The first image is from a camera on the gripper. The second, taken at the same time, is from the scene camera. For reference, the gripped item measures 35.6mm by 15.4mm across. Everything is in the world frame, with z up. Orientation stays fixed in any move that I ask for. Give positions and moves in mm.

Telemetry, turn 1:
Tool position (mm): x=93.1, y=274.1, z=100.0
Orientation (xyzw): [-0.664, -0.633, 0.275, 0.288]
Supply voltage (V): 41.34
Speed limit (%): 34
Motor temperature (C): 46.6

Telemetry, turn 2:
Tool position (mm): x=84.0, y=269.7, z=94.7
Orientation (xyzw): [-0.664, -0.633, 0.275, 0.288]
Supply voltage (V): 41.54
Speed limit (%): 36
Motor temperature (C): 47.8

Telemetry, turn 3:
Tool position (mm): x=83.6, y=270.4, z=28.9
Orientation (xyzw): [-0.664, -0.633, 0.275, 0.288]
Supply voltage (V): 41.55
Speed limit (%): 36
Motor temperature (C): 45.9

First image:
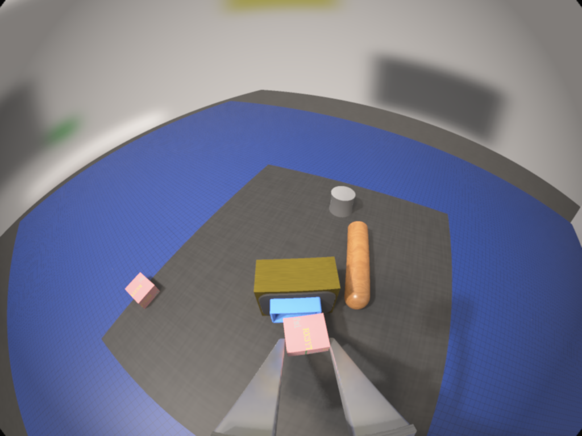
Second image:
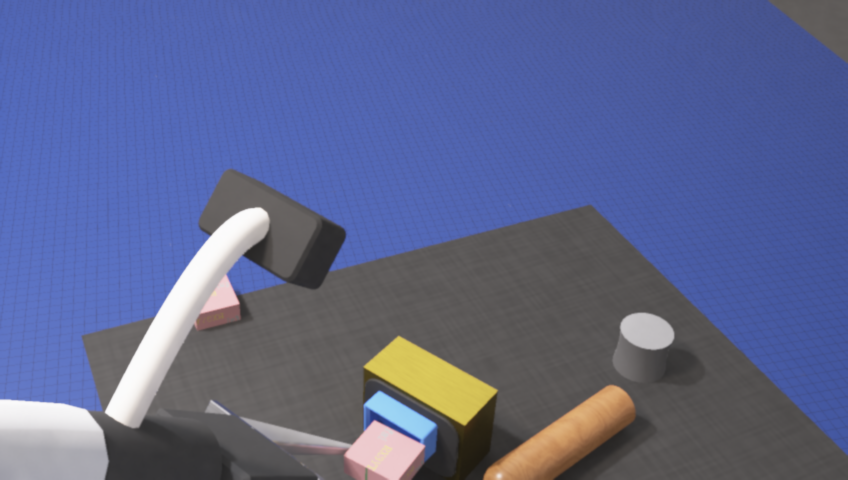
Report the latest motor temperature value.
45.9 C
